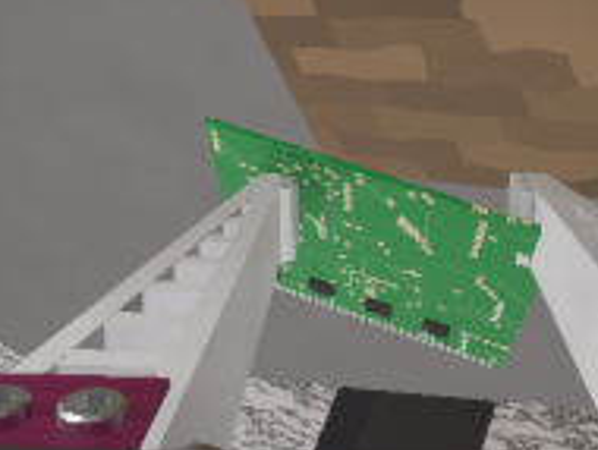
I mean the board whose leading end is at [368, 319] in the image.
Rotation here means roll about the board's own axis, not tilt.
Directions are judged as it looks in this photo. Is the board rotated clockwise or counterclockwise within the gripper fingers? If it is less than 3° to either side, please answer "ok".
Clockwise
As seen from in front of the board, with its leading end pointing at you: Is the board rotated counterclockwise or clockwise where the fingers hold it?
Counterclockwise
